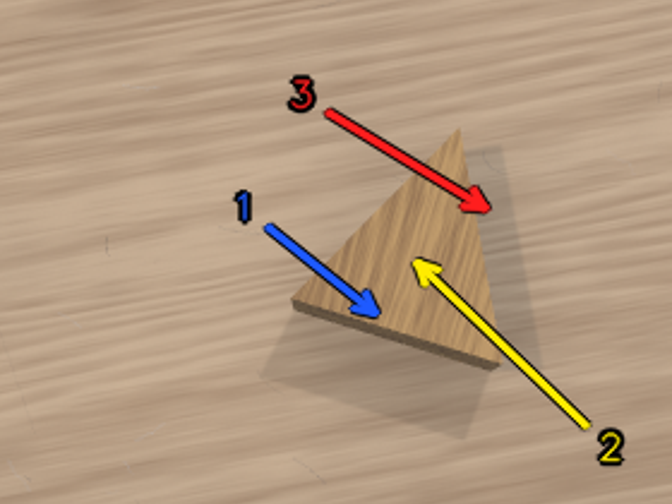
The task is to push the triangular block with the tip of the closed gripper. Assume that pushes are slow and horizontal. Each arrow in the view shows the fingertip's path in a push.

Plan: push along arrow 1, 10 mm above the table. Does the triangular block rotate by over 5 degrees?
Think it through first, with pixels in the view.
The push goes from (268, 227) to (374, 312).
In the view, it goes mostly right.
The center of mass is at (414, 270).
The push's line passes below the center of mass.
Pushing right, below the center of mass, turns it counterclockwise.
Answer: Yes.
